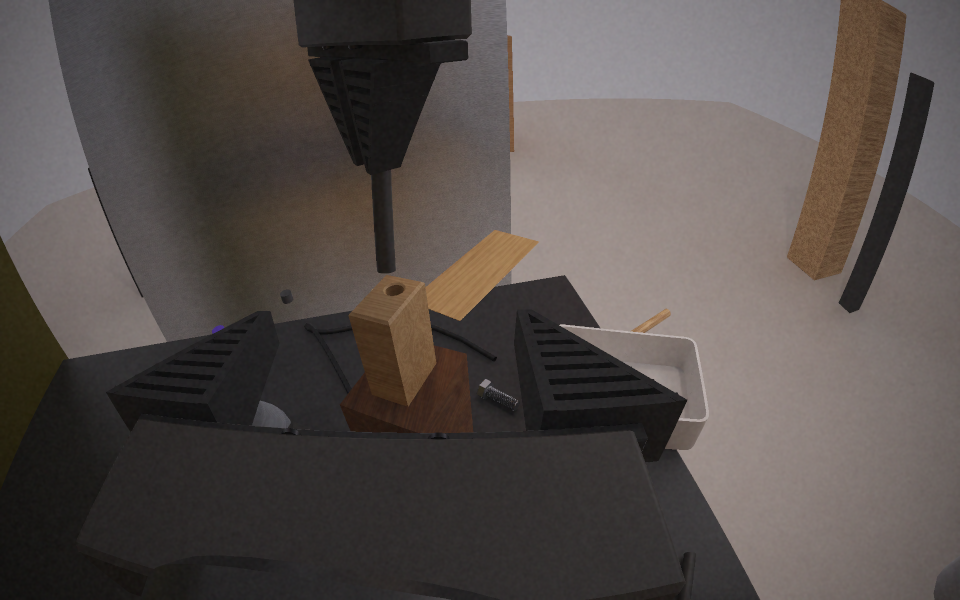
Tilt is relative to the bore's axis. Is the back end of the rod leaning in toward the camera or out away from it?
away

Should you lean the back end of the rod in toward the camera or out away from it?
toward

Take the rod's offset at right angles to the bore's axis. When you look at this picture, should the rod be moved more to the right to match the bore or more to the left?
right

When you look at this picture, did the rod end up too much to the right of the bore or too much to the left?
left

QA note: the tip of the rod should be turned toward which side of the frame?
Right

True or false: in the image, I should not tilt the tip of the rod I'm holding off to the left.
True
